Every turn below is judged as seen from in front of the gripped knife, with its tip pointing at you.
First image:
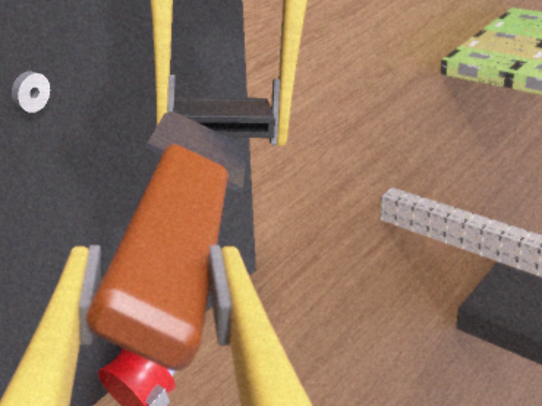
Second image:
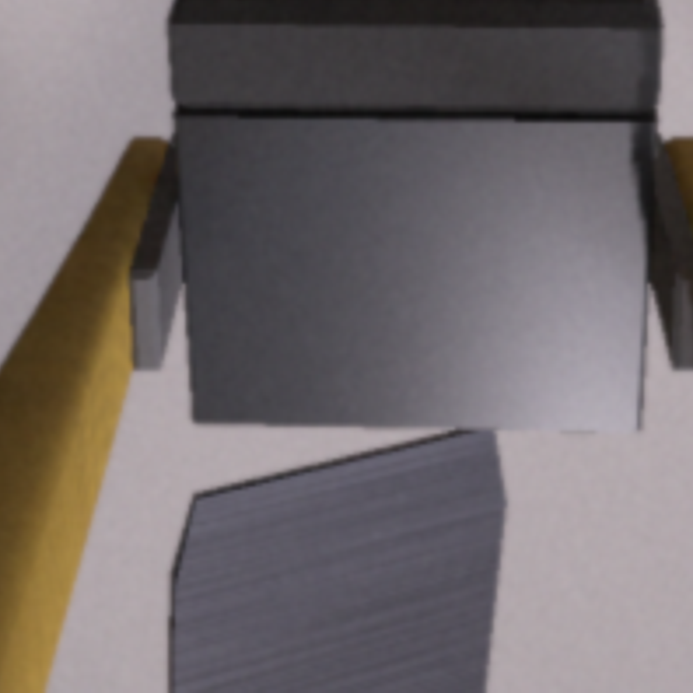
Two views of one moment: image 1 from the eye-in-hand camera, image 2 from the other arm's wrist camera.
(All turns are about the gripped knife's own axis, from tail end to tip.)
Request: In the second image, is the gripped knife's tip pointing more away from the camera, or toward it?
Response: Toward
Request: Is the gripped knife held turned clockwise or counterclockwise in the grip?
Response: Counterclockwise
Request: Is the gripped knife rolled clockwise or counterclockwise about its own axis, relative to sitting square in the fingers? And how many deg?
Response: Counterclockwise, 24°
